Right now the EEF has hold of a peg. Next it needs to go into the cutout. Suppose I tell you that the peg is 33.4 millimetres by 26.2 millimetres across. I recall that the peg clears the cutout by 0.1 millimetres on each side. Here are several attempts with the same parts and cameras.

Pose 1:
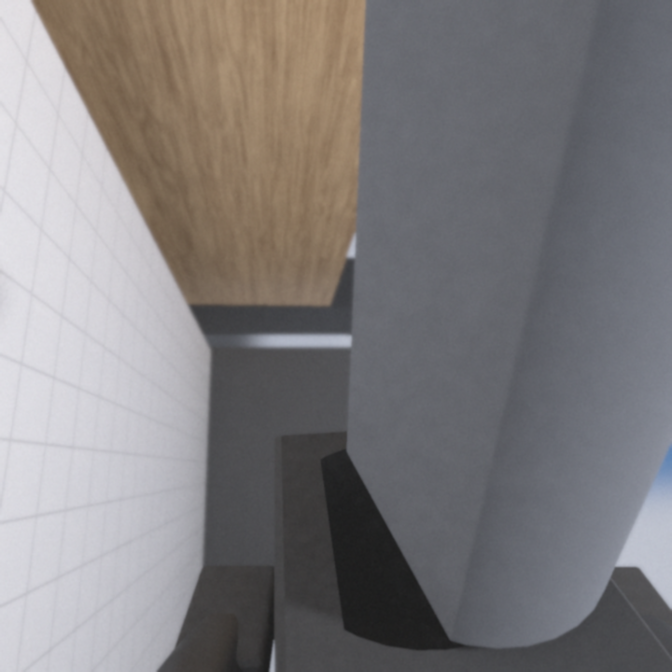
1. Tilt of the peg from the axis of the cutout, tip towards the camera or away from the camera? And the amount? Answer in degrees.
Away, 5°

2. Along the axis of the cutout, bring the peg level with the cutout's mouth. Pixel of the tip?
[455, 527]

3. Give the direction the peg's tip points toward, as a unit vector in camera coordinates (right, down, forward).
[-0.02, 0.88, 0.47]

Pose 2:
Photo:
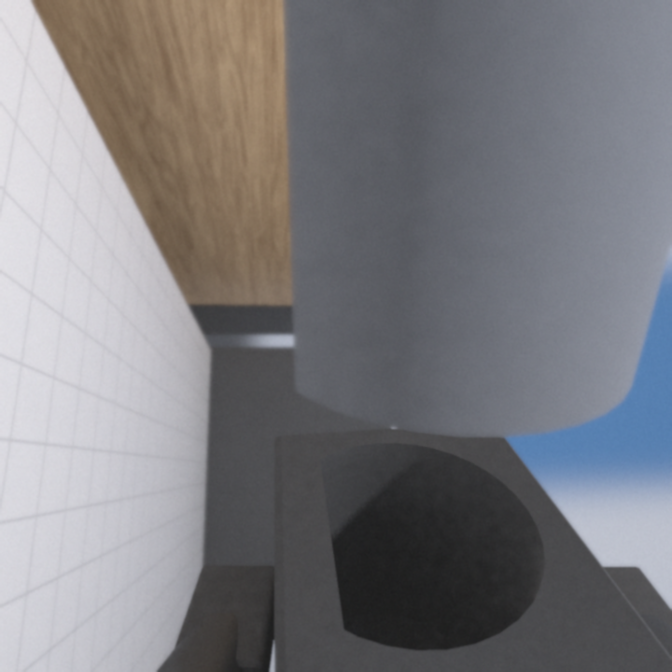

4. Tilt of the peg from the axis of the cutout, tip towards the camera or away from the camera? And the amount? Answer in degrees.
0°

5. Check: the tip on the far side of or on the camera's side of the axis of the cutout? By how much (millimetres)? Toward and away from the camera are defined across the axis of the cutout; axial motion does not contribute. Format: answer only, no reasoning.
Camera's side, 4.2 mm

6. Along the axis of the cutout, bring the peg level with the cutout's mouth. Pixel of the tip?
[415, 548]

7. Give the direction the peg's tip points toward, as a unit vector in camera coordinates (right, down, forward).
[0.00, 0.92, 0.39]

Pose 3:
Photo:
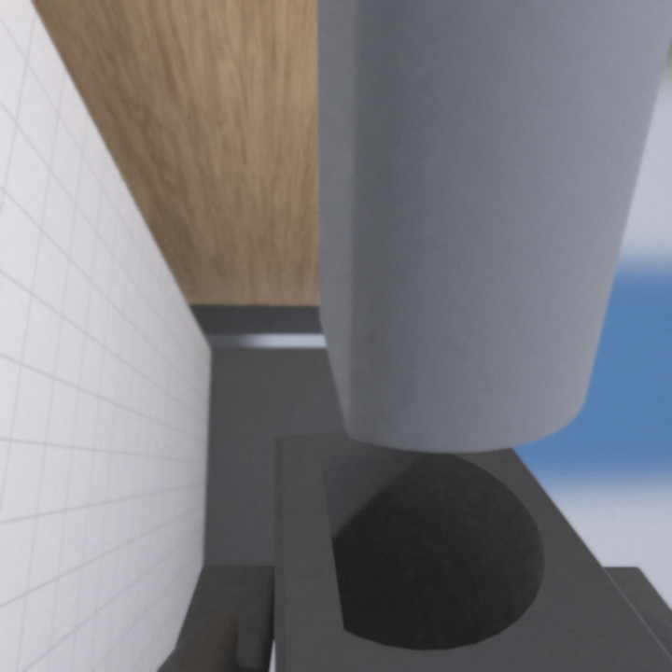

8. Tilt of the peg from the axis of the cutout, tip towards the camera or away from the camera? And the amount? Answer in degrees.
0°

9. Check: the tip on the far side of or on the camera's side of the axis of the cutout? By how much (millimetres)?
0.0 mm

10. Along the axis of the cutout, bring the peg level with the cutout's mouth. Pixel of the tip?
[403, 520]

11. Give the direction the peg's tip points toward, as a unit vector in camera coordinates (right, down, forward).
[0.00, 0.92, 0.39]
